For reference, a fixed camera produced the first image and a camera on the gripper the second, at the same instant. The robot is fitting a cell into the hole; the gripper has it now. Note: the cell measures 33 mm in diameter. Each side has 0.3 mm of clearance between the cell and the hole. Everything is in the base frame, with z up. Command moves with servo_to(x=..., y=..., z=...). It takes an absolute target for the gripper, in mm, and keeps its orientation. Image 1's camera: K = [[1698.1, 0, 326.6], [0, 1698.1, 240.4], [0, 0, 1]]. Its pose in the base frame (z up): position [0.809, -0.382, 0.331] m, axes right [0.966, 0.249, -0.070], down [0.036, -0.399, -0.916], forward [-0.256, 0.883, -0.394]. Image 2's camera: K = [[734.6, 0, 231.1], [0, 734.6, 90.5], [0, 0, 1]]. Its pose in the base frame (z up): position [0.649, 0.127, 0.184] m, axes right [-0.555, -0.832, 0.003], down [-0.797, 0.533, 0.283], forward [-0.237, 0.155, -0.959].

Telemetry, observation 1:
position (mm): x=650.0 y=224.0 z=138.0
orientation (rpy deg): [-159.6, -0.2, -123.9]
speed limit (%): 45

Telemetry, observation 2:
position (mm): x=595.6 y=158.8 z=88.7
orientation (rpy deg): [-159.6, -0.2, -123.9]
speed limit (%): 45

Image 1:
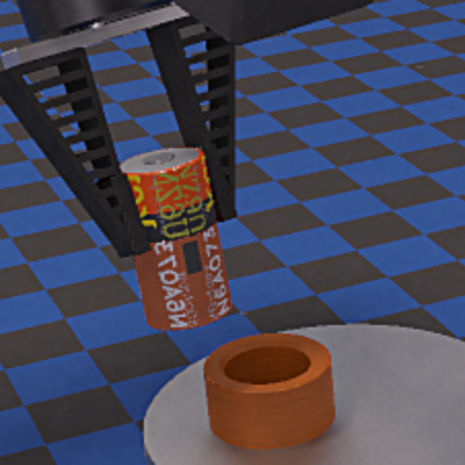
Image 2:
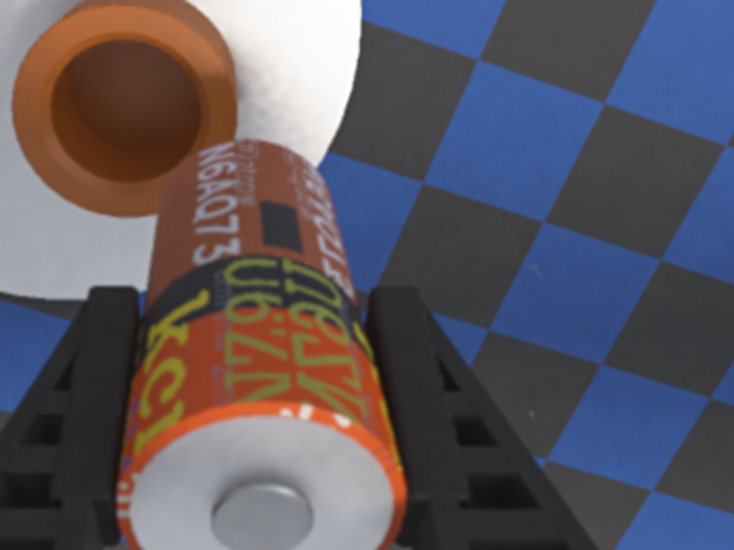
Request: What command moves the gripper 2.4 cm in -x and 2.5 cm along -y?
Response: servo_to(x=571.6, y=133.8, z=88.7)
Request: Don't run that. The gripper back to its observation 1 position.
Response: servo_to(x=650.0, y=224.0, z=138.0)
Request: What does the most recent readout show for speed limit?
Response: 45%
